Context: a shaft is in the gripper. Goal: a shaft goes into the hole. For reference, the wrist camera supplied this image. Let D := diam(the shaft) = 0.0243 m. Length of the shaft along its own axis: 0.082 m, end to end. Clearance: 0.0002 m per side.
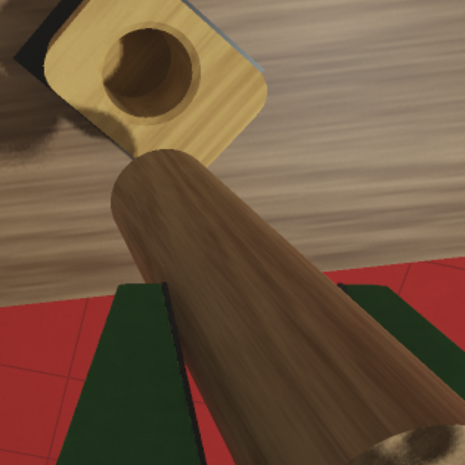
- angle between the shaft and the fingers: 16°
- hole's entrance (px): [148, 74]
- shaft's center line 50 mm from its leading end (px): [261, 329]
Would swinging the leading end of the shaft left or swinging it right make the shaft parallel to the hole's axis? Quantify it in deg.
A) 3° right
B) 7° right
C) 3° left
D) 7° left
B
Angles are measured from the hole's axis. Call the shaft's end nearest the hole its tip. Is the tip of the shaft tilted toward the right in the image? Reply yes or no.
no
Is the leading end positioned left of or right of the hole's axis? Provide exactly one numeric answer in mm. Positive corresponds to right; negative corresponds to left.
-0.1
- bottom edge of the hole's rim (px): [146, 119]
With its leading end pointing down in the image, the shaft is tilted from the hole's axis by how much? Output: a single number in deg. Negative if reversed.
-1
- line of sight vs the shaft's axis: 28°
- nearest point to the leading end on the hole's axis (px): [167, 93]
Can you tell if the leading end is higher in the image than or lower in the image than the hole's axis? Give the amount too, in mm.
lower, 24.7 mm
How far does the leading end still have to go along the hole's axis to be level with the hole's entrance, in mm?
Can't tell exactly when looking along the axis: roughly 24 to 41 mm. A look from the side would settle it.
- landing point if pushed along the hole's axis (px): [144, 162]
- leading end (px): [162, 199]
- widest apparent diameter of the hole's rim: 92 px
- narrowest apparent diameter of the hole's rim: 89 px
